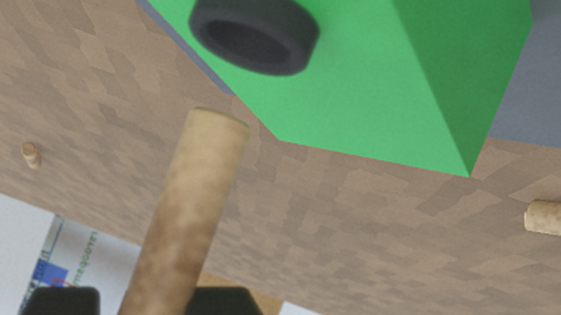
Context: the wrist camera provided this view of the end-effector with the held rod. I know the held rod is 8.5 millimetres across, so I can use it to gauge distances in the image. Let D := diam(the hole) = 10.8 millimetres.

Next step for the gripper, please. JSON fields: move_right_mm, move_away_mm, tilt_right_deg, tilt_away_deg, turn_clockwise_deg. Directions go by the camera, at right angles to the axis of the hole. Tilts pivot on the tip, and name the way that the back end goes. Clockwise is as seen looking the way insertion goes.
{"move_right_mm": -0.4, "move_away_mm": -5.4, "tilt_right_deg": -2, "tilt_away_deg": -5, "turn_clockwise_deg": 0}
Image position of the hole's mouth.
(246, 47)
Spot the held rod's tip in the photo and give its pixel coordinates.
(221, 118)
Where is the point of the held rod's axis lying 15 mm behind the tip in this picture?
(182, 229)
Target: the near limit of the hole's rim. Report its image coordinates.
(252, 30)
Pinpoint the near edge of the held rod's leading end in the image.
(223, 112)
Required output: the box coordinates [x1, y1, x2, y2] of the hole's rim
[204, 23, 288, 69]
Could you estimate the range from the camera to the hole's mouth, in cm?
9.6 cm
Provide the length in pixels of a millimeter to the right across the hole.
8.3
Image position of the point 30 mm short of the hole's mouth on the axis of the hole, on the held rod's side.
(155, 279)
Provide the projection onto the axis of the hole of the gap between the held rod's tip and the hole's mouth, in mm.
7.4
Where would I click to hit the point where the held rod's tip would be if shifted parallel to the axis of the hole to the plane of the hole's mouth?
(242, 63)
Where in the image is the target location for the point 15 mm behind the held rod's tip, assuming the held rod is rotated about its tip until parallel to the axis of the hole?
(178, 227)
